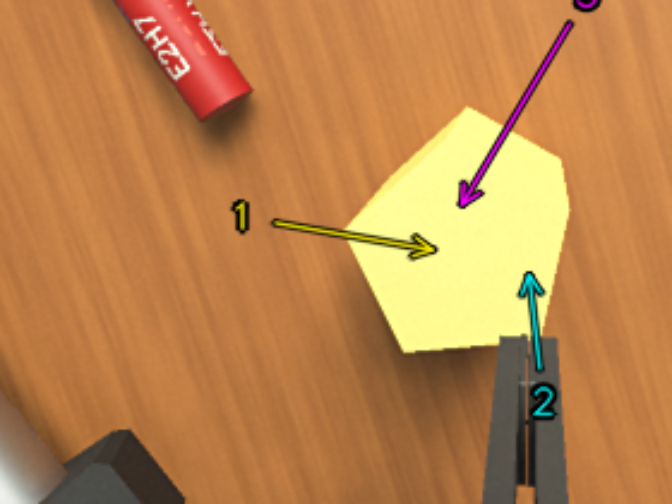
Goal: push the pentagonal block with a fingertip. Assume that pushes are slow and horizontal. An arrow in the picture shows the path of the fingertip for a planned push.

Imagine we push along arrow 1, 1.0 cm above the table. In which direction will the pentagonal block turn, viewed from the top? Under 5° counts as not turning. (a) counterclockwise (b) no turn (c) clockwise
a
